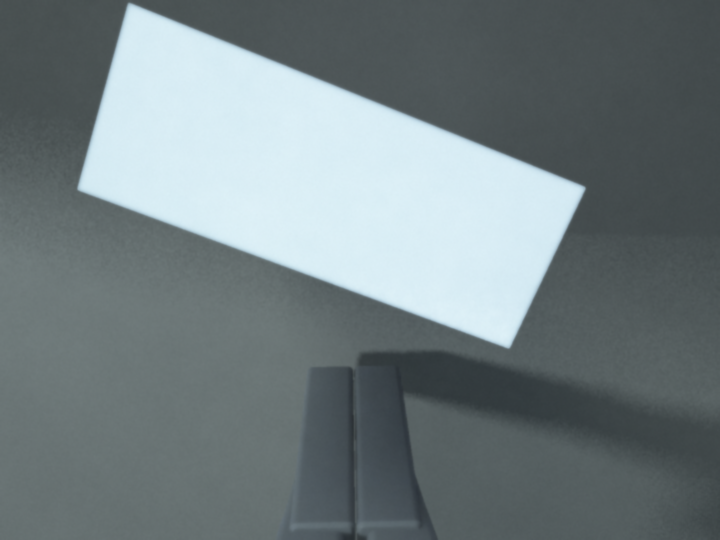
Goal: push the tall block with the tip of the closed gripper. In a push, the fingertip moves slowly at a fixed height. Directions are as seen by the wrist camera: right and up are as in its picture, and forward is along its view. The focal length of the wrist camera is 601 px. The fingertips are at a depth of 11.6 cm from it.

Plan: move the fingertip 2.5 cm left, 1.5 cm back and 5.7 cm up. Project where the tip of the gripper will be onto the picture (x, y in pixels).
[202, 56]

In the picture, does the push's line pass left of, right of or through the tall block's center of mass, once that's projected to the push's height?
Left of it

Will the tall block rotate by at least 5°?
Yes.
